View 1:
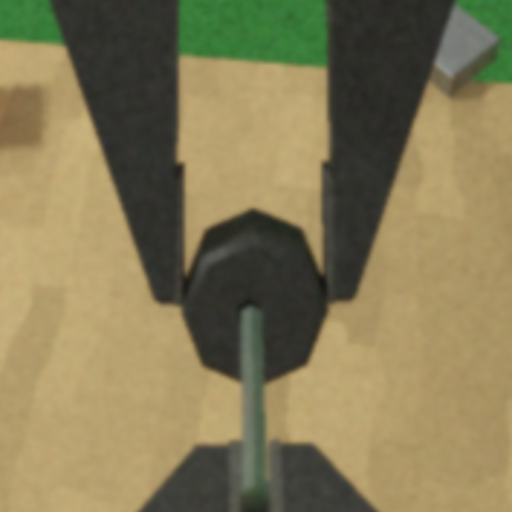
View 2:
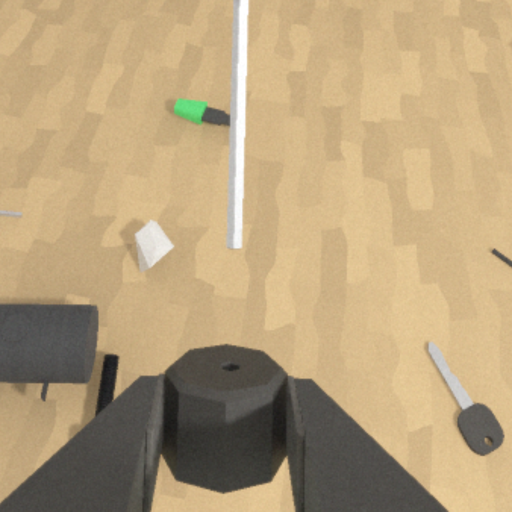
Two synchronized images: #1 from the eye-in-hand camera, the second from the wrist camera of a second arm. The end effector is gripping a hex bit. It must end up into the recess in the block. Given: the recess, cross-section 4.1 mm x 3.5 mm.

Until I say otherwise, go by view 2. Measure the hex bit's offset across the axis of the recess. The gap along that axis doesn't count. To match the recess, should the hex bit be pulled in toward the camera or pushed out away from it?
Pushed out
